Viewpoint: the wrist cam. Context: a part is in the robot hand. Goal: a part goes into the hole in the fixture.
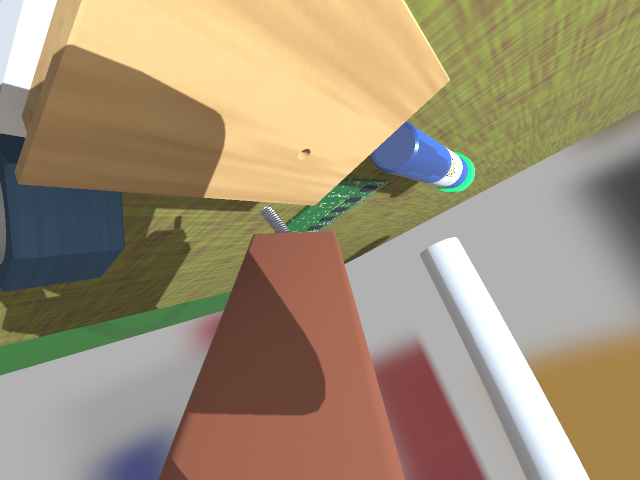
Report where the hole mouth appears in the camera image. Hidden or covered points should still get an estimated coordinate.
x=303, y=154
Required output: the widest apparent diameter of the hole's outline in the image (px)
15 px
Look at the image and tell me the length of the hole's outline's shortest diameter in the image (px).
8 px
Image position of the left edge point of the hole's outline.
x=297, y=158
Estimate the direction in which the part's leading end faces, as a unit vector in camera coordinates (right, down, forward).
[-0.61, -0.73, 0.31]
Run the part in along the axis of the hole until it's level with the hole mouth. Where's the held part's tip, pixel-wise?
x=244, y=171
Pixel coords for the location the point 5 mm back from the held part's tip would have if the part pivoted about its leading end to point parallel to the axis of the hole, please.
x=275, y=226
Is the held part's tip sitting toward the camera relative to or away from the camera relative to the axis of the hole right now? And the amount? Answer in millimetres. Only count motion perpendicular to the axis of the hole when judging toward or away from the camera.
toward, 7.7 mm
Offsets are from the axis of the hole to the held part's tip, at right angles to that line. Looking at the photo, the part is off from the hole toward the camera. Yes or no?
Yes
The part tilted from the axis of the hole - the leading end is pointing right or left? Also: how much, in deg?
left, 8.6°
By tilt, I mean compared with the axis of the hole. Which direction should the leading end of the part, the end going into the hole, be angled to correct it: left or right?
right
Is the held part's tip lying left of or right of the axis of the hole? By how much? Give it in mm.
left, 15.5 mm
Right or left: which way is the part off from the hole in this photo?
It's off to the left.
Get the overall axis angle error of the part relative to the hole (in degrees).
8.8°
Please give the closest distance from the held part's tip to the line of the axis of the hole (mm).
17.3 mm
